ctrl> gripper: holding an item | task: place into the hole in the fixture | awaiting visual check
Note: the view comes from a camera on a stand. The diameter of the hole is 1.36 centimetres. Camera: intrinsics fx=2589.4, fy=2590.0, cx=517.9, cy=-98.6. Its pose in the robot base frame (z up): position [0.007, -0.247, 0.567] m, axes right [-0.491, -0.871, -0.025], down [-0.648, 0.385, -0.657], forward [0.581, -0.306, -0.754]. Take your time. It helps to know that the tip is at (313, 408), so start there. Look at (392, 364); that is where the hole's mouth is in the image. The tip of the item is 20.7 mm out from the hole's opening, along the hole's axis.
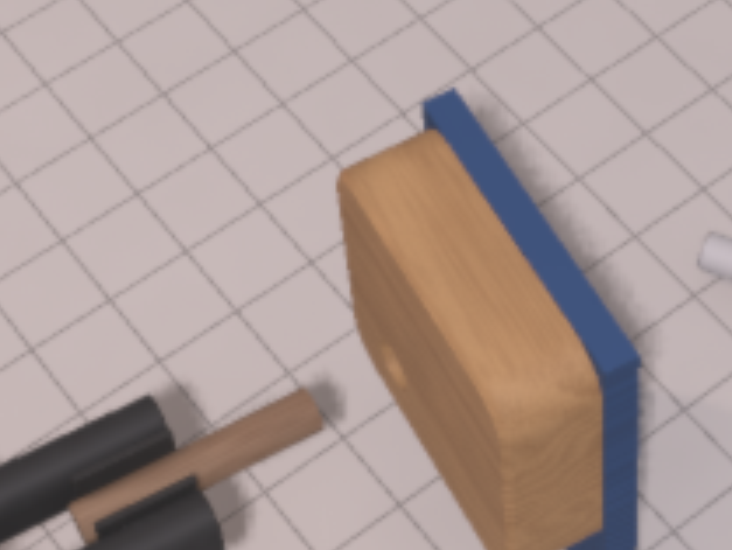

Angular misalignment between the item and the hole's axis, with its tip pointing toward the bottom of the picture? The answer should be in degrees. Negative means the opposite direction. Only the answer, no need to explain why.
-0.3
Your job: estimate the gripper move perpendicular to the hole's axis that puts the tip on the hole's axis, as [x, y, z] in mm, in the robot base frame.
[0.4, 0.0, 1.0]
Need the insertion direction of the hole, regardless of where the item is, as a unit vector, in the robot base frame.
[0.00, -1.00, 0.00]
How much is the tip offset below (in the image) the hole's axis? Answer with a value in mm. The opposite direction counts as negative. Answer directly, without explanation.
0.9
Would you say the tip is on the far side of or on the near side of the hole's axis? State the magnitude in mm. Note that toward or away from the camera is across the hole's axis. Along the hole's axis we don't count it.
Hard to tell from this view: probably between 14.0 mm to the near side and 4.0 mm to the far side. A closer look or another angle would help.
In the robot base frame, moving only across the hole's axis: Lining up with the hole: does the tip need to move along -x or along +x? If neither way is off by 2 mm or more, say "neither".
neither
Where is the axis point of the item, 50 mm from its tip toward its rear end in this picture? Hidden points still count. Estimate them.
(111, 509)
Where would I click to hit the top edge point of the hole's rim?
(380, 337)
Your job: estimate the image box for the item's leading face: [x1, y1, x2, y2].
[302, 386, 324, 429]
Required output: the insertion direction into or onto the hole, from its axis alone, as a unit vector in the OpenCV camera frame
[0.87, -0.38, 0.31]
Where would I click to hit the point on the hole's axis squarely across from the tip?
(312, 404)
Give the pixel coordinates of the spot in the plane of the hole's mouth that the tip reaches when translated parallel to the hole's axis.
(394, 368)
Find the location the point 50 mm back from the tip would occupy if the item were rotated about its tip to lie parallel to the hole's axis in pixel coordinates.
(111, 508)
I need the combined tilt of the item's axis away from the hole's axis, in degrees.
0.5°
